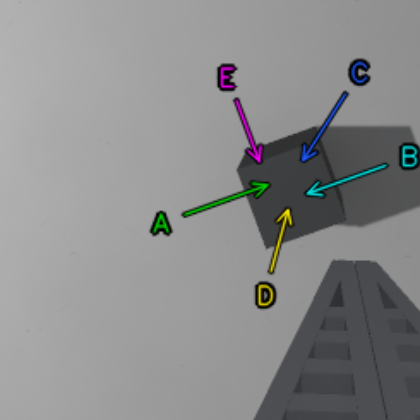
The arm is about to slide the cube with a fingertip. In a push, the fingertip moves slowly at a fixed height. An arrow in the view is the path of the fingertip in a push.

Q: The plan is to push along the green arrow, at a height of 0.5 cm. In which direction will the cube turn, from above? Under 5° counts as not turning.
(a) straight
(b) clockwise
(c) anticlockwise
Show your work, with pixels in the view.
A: The push goes from [184, 214] to [267, 185].
In the view, it goes mostly right.
The center of mass is at [292, 183]. Projected to the push's height, it's at [293, 175].
The push's line passes through the center of mass.
Pushing right, through the center of mass, slides it with almost no turn.
Answer: a
